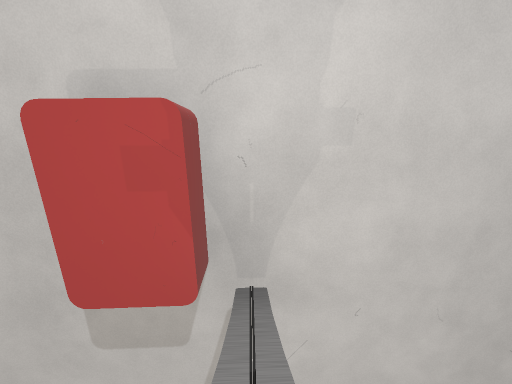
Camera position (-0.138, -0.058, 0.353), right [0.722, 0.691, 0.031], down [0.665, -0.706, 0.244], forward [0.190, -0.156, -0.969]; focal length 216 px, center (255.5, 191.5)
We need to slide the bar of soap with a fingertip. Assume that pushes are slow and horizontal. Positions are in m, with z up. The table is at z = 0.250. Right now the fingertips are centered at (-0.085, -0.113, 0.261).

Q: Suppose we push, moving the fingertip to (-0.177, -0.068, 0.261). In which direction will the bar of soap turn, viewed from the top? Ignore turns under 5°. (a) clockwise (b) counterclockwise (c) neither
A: b

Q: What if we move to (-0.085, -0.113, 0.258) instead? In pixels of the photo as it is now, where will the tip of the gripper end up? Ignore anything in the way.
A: (251, 291)
